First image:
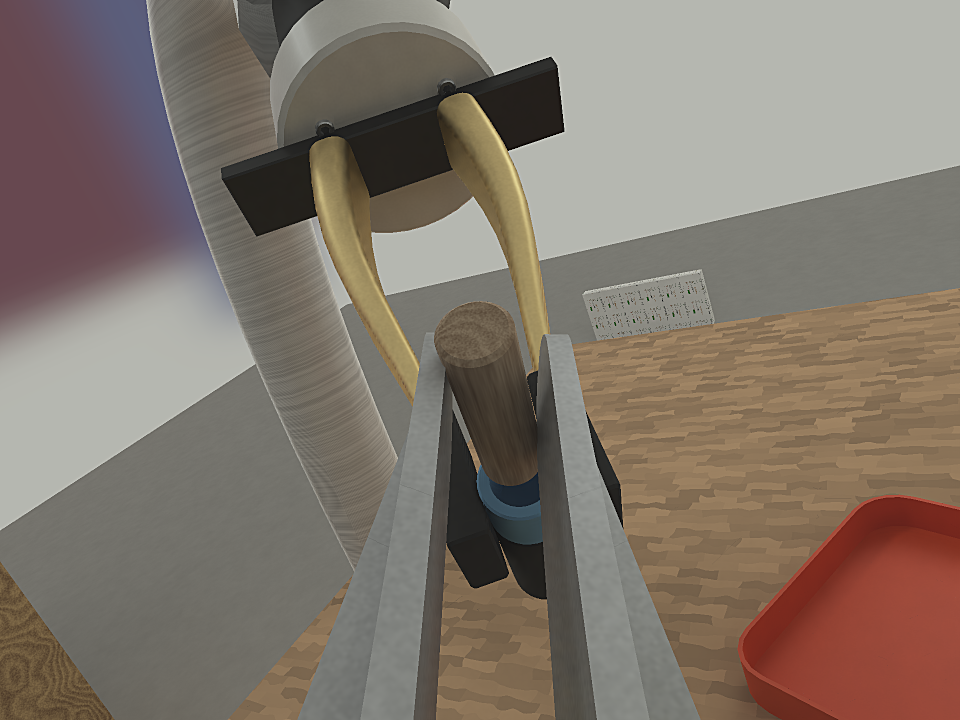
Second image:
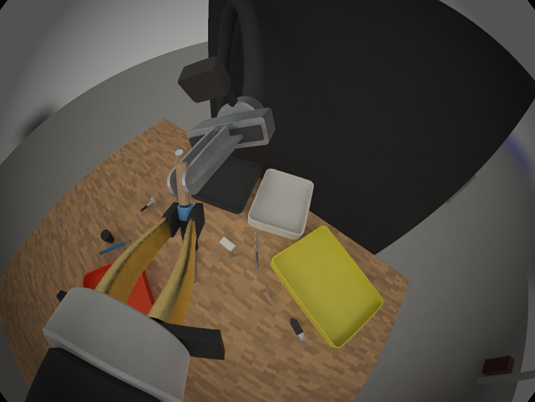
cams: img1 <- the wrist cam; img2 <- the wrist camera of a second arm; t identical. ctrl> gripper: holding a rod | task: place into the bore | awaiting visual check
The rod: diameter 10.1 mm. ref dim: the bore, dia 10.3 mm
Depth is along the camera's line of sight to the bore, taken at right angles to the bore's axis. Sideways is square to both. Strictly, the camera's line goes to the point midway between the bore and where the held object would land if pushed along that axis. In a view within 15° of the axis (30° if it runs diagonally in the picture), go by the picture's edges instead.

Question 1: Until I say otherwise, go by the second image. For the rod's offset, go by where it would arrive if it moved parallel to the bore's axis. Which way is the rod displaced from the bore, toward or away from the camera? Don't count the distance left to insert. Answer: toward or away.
toward
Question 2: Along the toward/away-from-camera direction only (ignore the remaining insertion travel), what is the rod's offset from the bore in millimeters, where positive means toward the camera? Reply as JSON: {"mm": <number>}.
{"mm": 2.2}
